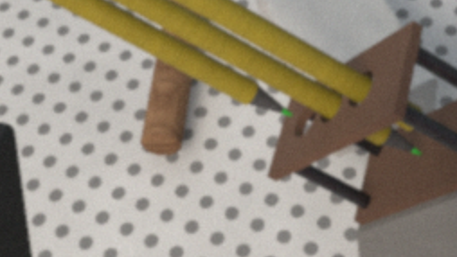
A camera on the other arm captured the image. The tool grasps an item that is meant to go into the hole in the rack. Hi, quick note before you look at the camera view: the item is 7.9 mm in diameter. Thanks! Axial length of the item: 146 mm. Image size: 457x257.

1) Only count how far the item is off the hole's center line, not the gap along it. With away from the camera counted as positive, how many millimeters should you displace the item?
5 mm

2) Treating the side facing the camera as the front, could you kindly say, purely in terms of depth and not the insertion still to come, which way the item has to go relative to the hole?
Toward the back
